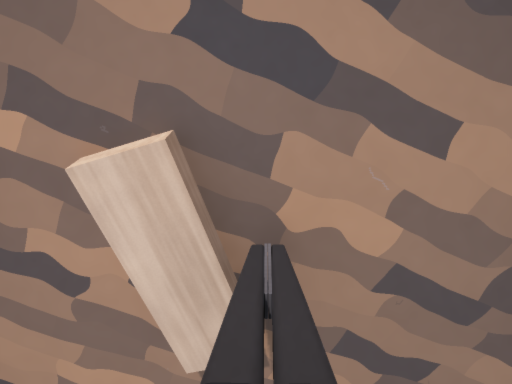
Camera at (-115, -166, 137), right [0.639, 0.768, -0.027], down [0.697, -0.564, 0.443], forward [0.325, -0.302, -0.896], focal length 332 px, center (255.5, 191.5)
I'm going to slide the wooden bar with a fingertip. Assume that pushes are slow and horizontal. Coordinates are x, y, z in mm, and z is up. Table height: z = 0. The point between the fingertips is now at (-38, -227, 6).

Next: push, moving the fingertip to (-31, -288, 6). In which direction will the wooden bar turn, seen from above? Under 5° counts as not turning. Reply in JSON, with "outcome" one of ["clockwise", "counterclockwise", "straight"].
{"outcome": "clockwise"}

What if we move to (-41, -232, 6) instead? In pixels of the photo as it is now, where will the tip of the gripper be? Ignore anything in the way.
(256, 256)

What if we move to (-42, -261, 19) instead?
(206, 301)

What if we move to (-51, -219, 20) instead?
(262, 246)
